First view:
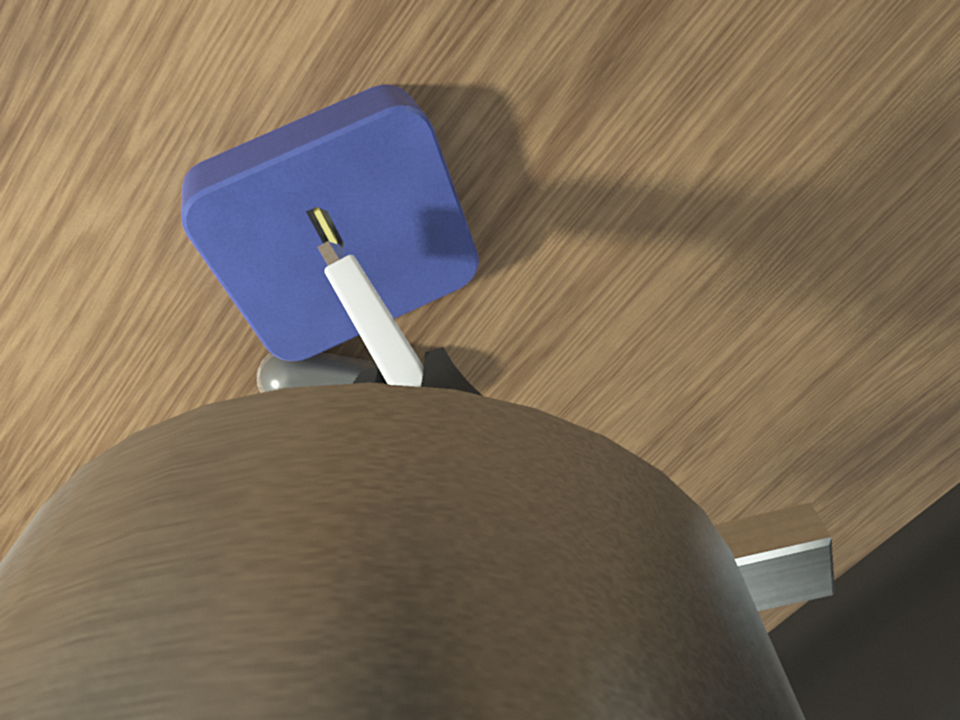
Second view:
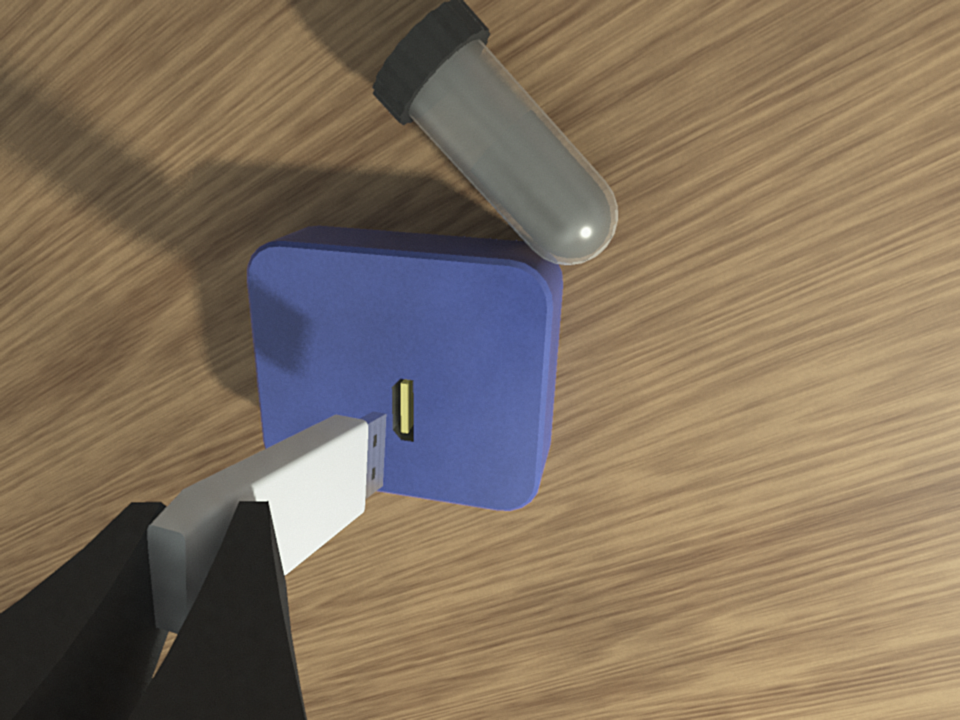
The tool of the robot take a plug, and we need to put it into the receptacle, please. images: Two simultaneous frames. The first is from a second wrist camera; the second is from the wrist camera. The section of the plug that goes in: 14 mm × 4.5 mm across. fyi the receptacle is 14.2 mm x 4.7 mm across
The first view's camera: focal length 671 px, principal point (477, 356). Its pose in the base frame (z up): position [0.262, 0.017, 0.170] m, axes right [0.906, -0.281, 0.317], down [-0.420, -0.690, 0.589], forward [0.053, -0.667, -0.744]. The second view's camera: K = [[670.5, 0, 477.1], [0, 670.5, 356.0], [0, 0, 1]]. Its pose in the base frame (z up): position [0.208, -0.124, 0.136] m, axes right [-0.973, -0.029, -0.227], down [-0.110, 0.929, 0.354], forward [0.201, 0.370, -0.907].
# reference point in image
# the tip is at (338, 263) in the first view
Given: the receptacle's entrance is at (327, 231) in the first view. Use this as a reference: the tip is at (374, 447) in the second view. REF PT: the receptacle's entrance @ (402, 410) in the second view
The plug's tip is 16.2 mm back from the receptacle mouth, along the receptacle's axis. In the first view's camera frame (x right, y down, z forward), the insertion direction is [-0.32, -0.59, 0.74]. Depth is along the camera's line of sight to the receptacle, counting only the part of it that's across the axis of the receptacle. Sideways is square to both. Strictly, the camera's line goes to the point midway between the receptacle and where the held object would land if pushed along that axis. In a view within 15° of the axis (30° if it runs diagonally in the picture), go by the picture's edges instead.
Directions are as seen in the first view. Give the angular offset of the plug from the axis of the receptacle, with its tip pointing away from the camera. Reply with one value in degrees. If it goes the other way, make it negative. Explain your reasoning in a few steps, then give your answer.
Tip at (338, 263)
30 mm back along its center line: (387, 347)
If it were straight, that would be at (363, 338)
The difference has a component of 18.1 px further from the camera
At about 4.02 px/mm, that's 18.1 / 4.02 = 4.5 mm
Its back end leans asin(4.5 / 30) = 9° that way, so its tip points nearer to the camera
Answer: -9

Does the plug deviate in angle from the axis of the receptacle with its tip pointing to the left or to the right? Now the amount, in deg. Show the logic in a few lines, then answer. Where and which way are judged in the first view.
Tip at (338, 263)
30 mm back along its center line: (387, 347)
If it were straight, that would be at (363, 338)
The difference has a component of 21.0 px to the right
At about 5.1 px/mm, that's 21.0 / 5.1 = 4.1 mm
Its back end leans asin(4.1 / 30) = 8° that way, so its tip points to the left
Answer: Left, 8 degrees

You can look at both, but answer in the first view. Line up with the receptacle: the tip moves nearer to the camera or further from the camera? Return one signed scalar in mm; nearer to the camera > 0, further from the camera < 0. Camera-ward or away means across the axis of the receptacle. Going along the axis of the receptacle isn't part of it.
0.0

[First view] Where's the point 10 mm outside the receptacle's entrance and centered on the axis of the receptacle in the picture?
(333, 250)

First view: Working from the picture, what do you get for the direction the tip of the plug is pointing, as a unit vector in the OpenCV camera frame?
[-0.46, -0.65, 0.61]

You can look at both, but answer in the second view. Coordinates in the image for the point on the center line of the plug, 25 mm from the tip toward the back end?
(295, 498)

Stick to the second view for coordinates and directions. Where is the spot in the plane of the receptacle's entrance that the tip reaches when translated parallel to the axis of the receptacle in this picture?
(402, 410)

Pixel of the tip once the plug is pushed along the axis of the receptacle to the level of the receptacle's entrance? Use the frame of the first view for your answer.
(327, 231)

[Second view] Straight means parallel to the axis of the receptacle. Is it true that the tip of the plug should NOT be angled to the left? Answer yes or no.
no

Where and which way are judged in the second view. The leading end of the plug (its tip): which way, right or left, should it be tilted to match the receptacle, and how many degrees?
Left, 11°
